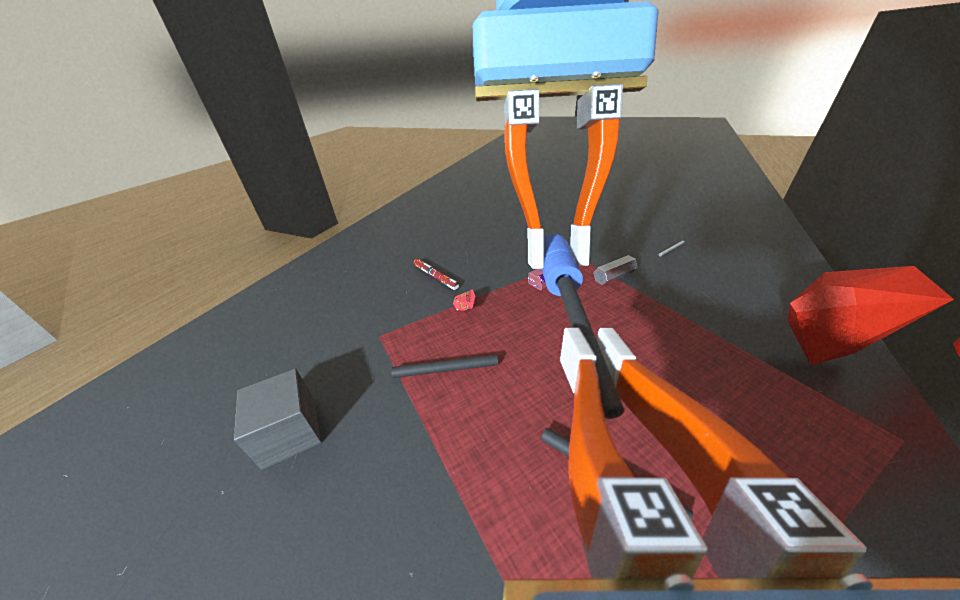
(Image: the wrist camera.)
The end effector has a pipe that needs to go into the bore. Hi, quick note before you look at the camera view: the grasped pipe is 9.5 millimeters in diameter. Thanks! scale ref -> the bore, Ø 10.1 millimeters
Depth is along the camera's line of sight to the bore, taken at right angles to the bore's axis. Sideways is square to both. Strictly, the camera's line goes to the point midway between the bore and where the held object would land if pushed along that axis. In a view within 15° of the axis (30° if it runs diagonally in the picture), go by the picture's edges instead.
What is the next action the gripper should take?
It's lined up and straight, so push it straight in.
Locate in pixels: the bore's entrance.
[564, 281]
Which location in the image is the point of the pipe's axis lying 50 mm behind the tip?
[585, 339]
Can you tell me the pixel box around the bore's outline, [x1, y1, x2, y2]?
[556, 274, 572, 288]
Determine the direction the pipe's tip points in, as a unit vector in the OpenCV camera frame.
[-0.01, -0.62, 0.79]
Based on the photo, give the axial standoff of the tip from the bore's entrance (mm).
1.4 mm
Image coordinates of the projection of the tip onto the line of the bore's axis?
[564, 282]
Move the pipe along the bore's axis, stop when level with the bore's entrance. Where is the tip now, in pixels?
[564, 281]
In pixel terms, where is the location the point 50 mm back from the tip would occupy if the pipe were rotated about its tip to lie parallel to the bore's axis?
[585, 339]
